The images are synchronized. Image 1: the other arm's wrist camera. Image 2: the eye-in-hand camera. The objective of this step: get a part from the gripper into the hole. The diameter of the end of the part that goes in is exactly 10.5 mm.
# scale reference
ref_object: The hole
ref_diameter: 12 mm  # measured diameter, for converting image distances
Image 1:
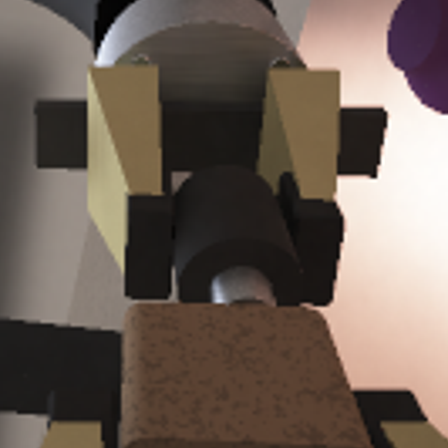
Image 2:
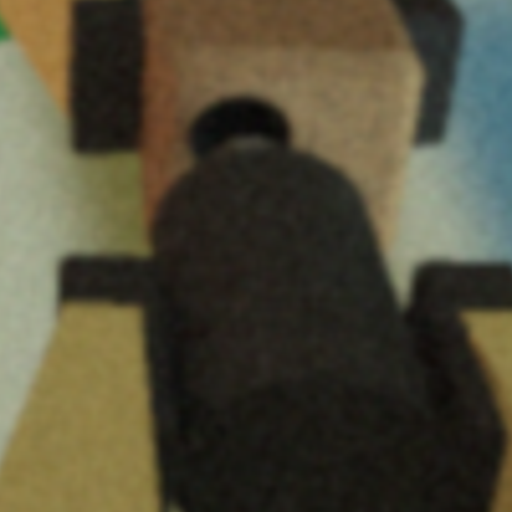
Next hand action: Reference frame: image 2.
It's lined up and straight, so slide it straight in.
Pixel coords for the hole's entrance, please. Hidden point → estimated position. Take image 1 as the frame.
[252, 349]
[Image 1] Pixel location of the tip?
[247, 322]
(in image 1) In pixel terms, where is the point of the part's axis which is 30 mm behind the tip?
[225, 222]
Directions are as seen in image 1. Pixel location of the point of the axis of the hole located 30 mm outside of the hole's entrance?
[229, 240]
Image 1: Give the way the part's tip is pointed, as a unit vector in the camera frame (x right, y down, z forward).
[-0.06, 0.41, -0.91]
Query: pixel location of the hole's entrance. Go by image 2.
[239, 138]
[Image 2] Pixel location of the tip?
[247, 176]
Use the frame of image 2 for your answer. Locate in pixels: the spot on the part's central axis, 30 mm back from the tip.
[300, 431]
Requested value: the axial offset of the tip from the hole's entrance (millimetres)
6.1 mm
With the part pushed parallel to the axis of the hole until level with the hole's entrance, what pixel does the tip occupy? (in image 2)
[239, 138]
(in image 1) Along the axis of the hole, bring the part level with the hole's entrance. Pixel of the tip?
[252, 349]
